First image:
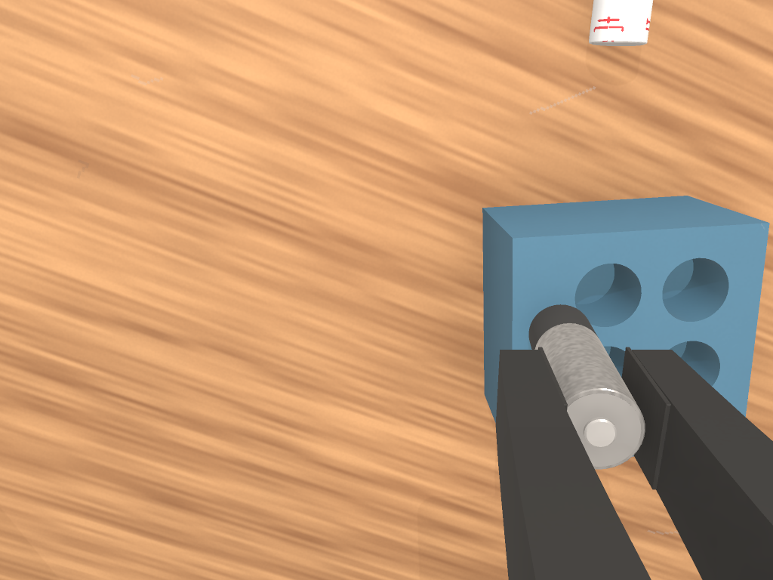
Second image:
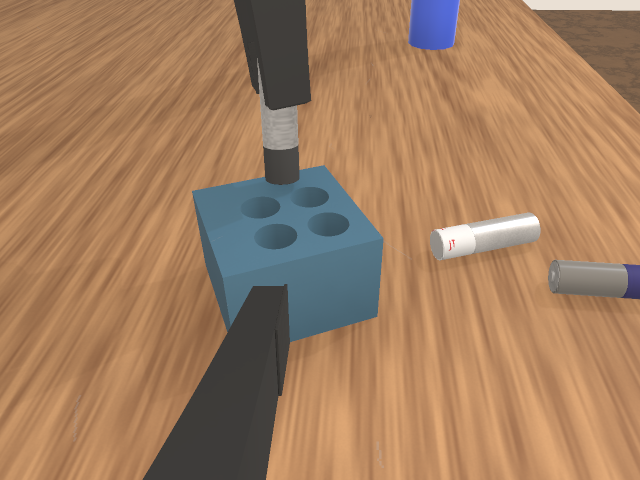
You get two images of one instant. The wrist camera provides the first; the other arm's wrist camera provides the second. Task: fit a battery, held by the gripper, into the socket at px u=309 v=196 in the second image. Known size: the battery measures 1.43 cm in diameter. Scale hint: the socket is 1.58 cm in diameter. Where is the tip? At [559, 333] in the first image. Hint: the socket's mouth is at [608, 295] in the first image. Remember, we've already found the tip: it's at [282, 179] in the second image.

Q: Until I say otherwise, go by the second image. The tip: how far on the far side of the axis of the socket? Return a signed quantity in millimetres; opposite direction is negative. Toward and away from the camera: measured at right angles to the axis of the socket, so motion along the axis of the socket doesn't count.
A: 9
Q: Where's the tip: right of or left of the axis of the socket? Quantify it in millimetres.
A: 11 mm left
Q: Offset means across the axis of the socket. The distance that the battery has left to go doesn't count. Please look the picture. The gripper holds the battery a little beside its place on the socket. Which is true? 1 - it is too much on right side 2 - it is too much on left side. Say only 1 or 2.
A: 2
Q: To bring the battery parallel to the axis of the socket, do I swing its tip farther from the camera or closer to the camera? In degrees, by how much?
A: 10° farther
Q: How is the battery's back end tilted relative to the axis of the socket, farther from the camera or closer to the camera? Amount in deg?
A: 10° farther
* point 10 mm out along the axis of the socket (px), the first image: [624, 309]
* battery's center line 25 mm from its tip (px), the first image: [575, 372]
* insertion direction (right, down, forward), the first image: [-0.03, -0.30, 0.95]
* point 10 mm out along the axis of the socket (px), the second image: [309, 175]
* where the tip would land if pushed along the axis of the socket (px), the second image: [282, 185]
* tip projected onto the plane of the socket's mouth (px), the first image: [555, 328]
